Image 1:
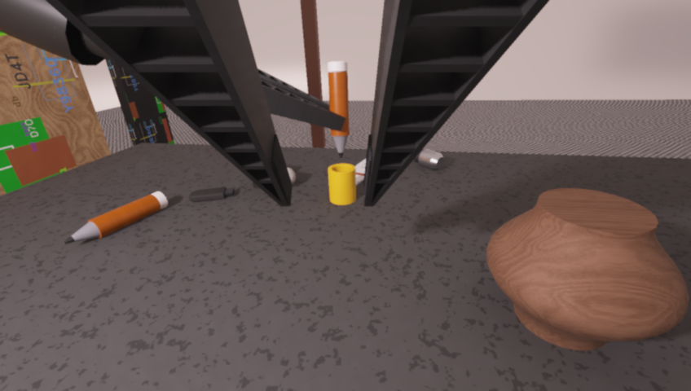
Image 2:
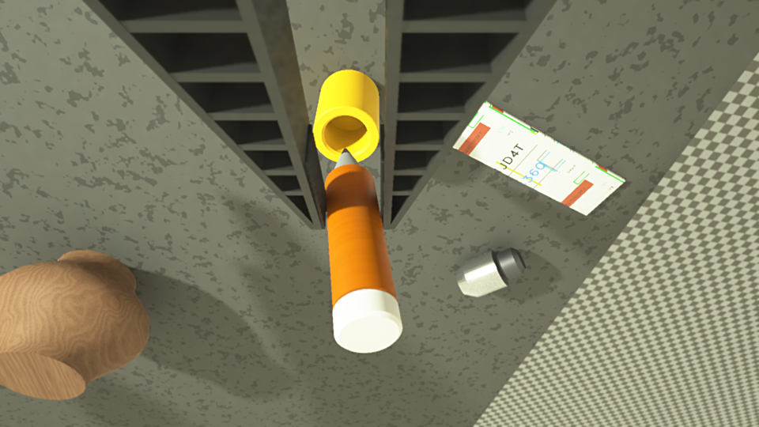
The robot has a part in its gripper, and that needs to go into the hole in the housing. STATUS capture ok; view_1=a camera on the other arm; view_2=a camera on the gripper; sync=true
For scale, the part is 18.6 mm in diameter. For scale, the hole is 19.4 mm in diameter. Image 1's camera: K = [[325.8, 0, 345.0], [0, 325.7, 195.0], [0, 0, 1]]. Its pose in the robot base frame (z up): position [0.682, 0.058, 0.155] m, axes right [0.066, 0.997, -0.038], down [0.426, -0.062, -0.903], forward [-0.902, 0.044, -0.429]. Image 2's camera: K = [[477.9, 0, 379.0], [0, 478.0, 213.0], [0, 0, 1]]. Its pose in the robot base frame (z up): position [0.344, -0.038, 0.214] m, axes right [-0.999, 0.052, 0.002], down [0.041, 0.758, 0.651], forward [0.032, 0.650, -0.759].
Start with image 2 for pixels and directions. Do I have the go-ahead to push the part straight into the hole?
Not yet. Swing the part's tail end 7° to the left, pivoting on its leading end. Then push it straight in.
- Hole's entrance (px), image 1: (341, 167)
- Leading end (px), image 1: (341, 157)
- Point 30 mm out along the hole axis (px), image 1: (340, 139)
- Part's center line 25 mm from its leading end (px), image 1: (340, 133)
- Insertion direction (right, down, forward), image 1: [0.04, 0.90, 0.43]
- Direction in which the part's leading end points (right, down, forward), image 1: [0.03, 0.95, 0.32]
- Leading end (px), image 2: (345, 150)
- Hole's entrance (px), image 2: (346, 136)
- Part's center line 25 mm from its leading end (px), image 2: (350, 186)
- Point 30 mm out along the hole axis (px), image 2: (342, 177)
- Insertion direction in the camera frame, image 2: [0.00, -0.65, 0.76]
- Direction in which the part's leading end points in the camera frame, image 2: [-0.12, -0.65, 0.75]
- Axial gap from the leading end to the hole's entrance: 10.9 mm
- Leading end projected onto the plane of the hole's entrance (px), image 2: (346, 136)
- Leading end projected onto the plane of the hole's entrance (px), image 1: (341, 167)

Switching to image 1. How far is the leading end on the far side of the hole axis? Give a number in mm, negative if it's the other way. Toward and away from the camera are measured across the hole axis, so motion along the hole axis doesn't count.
+0.2
